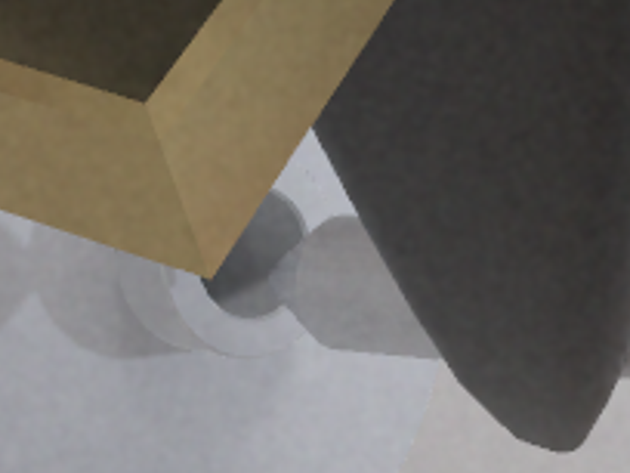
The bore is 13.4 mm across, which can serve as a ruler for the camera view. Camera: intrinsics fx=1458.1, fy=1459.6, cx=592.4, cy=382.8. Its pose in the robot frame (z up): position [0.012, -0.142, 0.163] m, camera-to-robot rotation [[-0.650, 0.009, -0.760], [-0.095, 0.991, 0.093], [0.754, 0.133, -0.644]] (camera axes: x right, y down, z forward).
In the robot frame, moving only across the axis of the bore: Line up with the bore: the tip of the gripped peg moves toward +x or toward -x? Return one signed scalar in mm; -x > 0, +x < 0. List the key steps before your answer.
Move toward the bottom of the picture ≈ -2.1 mm, along [0.06, 1.00, 0.00]
Move away from the viewer ≈ 2.3 mm, along [-1.00, 0.06, 0.00]
x: -2.1 × 0.06 + 2.3 × -1.0 = -2.4 mm
Answer: 2.4
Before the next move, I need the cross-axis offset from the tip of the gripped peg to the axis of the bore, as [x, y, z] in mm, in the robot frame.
[-2.4, -2.0, 0.0]
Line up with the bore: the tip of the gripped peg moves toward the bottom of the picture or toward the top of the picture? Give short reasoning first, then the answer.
Tip at (280, 278), bore at (255, 253)
Gap along the axis ≈ 7.6 mm
Pushed straight in, it lands at (234, 272)
Its miss has a component of 20.7 px toward the bottom of the picture
Scale that way ≈ 9.77 px/mm
Offset = 20.7 / 9.77 = 2.1 mm
Answer: up
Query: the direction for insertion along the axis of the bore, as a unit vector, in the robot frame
[0.00, 0.00, -1.00]
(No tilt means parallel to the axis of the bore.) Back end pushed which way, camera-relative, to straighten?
Toward the camera.
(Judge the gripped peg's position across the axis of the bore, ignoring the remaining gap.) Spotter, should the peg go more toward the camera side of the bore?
No
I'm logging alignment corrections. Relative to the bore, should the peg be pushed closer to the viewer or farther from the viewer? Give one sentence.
It should be pushed farther from the viewer.
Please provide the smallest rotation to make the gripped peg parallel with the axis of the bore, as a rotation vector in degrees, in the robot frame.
[-2, 11, 0]
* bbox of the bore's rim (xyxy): [199, 188, 307, 318]
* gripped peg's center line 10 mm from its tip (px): (360, 284)
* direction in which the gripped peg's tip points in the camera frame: [-0.87, -0.09, 0.49]
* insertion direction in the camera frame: [-0.75, -0.13, 0.64]
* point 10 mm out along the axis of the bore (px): (316, 261)
